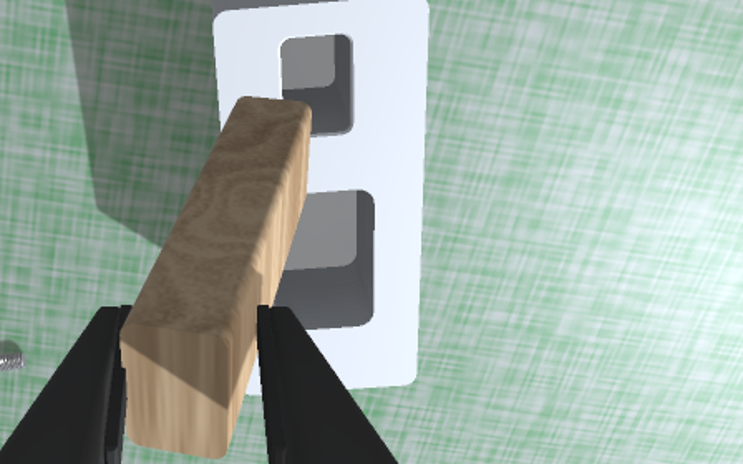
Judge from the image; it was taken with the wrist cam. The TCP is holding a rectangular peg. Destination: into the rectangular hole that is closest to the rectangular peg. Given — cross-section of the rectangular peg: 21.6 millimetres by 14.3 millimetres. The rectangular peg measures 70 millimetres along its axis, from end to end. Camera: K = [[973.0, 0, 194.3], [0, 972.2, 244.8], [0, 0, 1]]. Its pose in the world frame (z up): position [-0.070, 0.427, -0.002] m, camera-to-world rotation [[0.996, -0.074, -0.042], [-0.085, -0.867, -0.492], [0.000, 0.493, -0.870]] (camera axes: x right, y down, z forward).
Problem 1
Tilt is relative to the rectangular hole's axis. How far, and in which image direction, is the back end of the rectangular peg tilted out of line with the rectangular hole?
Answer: 14.9° to the left

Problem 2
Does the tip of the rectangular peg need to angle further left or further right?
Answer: Further left

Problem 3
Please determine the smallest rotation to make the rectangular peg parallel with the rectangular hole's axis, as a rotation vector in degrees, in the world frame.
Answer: [-3, 15, 0]

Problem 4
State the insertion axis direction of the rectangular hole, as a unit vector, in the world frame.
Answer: [0.00, 0.00, -1.00]

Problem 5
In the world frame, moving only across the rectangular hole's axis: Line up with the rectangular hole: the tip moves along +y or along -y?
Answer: +y

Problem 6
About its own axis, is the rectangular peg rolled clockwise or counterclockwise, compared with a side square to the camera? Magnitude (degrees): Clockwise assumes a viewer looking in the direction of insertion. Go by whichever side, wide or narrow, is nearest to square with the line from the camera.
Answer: Counterclockwise, 17.1°

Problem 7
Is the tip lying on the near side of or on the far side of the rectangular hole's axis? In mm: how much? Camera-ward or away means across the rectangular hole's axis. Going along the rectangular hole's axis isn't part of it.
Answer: 0 mm

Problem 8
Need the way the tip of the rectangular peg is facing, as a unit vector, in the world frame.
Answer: [0.25, 0.05, -0.97]

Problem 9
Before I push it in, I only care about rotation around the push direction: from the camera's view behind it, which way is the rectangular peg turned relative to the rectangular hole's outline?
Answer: Clockwise

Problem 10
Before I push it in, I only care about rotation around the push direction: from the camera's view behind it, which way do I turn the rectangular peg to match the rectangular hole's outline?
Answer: Counterclockwise

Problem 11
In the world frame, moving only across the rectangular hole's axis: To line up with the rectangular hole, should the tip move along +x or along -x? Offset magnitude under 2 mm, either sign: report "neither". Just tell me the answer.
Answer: +x

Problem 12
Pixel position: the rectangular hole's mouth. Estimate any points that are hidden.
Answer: x=316, y=87

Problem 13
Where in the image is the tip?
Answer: x=271, y=150

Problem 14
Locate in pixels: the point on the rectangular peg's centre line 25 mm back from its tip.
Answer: x=244, y=218

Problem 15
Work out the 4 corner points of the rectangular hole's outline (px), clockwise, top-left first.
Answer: x=280, y=39, x=350, y=33, x=351, y=132, x=284, y=137

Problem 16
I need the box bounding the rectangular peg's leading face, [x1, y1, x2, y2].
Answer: [233, 94, 312, 204]

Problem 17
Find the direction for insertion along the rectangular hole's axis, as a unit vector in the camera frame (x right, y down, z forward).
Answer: [0.00, -0.49, 0.87]

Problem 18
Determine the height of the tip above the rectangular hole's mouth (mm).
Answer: 26 mm

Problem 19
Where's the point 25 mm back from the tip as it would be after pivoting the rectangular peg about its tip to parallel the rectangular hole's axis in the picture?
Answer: x=281, y=211

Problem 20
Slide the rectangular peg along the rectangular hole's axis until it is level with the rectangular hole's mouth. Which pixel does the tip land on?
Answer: x=263, y=100
